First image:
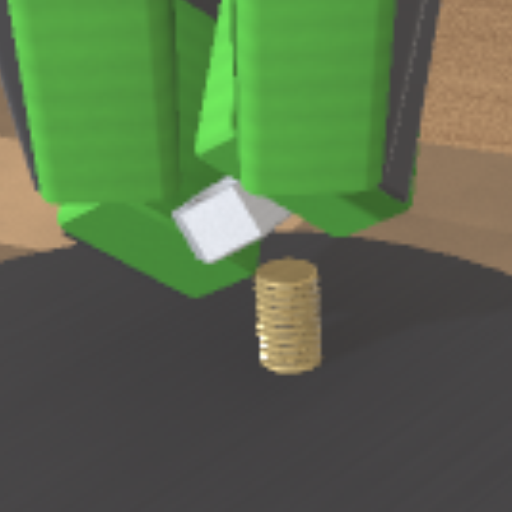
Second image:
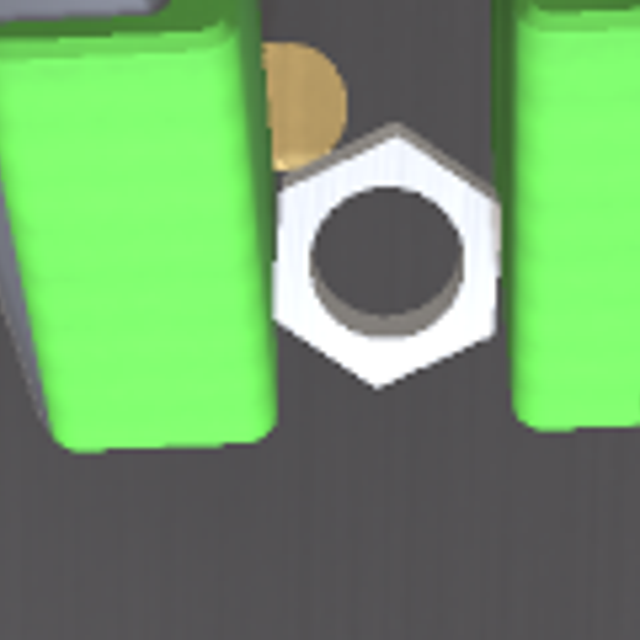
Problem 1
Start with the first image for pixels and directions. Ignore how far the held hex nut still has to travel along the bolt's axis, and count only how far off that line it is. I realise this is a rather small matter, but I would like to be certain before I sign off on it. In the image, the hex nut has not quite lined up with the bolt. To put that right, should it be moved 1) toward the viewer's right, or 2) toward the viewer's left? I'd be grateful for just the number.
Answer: 1

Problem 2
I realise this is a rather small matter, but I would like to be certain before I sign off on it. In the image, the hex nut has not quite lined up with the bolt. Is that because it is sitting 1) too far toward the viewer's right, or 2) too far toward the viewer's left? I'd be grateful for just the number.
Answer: 2

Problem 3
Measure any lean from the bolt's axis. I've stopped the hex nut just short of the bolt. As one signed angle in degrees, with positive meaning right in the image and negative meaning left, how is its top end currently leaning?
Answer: -27°

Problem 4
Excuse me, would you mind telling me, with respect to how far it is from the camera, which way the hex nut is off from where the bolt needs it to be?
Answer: Too near the camera

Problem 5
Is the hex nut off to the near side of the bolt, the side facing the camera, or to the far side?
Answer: near

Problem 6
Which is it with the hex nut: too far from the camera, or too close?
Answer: Too close to the camera, 5.4 mm.

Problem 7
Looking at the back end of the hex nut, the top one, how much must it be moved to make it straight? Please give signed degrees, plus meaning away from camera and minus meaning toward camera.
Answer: -16°

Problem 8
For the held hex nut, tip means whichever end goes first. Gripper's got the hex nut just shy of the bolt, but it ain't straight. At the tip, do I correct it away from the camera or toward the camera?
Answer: Away

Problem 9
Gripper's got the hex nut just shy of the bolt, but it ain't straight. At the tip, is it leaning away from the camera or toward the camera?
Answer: Toward
